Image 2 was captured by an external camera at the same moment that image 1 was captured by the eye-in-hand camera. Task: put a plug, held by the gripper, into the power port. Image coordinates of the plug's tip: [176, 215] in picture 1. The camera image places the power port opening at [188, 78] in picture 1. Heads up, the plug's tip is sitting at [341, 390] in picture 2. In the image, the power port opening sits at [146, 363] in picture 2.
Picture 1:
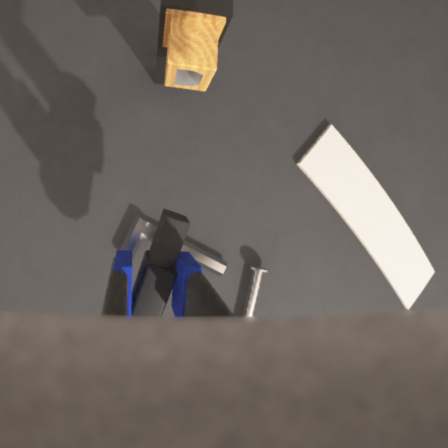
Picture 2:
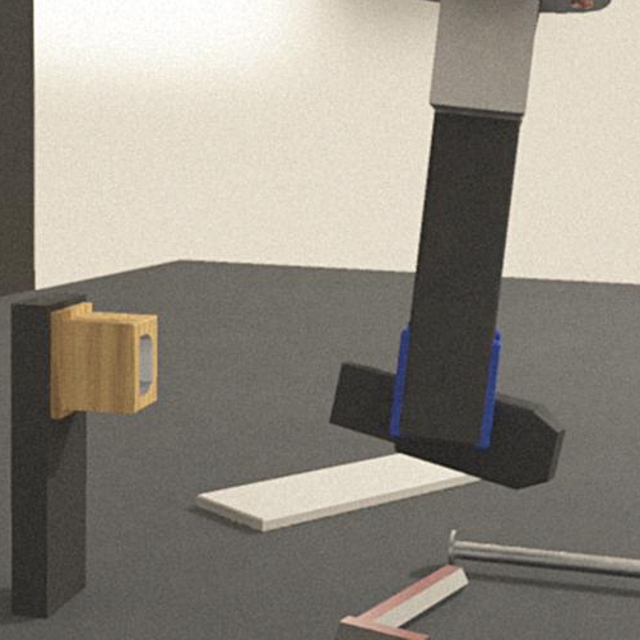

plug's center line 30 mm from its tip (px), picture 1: [150, 292]
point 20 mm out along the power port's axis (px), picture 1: [183, 132]
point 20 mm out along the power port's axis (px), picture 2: [224, 368]
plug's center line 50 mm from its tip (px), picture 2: [545, 451]
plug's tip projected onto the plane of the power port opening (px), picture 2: [147, 378]
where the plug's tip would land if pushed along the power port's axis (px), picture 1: [189, 82]
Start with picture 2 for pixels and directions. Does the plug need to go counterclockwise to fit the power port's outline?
Yes
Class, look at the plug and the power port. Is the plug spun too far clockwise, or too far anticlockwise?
clockwise
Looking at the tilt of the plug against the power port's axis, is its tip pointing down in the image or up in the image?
up
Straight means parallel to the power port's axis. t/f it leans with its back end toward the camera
true
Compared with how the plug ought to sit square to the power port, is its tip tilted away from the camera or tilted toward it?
Away from the camera
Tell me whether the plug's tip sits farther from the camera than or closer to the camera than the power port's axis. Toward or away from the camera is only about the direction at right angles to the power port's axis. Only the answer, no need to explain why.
farther
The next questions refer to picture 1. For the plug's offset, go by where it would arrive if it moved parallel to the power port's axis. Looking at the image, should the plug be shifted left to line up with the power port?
Yes
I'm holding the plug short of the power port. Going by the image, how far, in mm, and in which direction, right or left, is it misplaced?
1 mm, right
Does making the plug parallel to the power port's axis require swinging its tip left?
yes
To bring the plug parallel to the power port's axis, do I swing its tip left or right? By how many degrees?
left, 12°
